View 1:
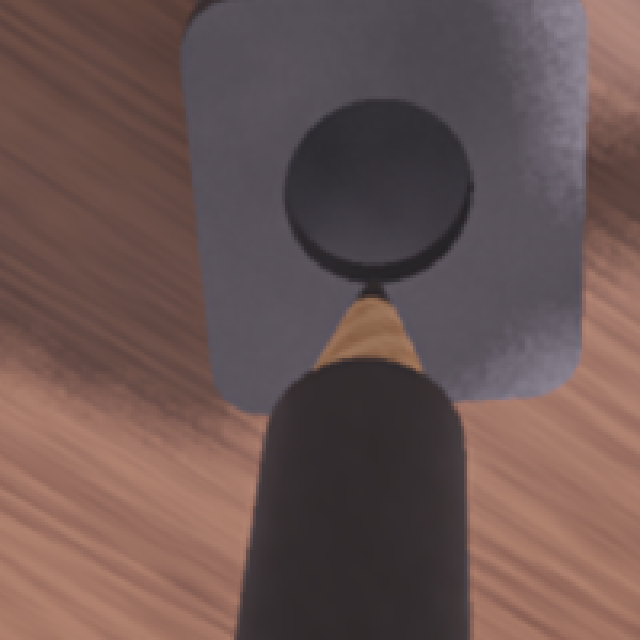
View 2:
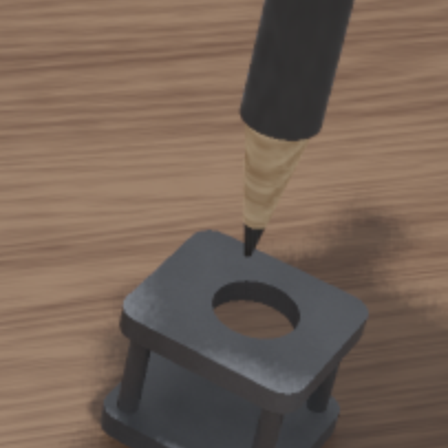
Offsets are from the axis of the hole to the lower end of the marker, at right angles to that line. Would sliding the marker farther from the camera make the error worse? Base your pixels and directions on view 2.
Yes
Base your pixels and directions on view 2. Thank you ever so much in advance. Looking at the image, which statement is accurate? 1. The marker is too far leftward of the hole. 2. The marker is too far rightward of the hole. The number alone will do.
1
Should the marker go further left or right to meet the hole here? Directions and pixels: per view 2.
right
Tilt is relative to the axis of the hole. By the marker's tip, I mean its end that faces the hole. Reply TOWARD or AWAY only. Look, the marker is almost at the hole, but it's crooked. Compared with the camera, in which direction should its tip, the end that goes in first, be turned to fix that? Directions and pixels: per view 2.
AWAY
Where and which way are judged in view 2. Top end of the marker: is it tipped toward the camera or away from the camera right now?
away
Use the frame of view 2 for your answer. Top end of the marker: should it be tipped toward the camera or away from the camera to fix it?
toward
